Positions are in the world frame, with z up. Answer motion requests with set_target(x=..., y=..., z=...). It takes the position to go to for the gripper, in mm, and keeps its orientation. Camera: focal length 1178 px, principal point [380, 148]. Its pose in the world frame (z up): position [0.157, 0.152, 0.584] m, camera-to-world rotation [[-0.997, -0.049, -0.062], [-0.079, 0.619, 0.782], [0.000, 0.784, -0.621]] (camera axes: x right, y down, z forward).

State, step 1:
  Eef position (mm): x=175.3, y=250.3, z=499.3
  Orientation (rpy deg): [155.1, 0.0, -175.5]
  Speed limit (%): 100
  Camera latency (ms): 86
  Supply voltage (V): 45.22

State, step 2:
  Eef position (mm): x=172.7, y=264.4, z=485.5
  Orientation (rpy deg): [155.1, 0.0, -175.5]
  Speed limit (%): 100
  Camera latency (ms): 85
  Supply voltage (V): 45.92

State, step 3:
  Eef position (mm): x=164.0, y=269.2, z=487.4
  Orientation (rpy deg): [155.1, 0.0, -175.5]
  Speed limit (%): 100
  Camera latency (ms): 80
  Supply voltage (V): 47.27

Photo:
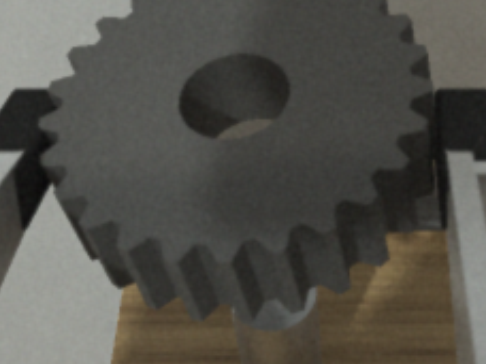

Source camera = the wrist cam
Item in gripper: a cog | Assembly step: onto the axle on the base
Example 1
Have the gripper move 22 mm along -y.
set_target(x=164.0, y=247.2, z=487.4)

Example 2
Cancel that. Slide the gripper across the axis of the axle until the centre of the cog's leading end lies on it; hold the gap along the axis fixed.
set_target(x=163.9, y=269.2, z=488.3)
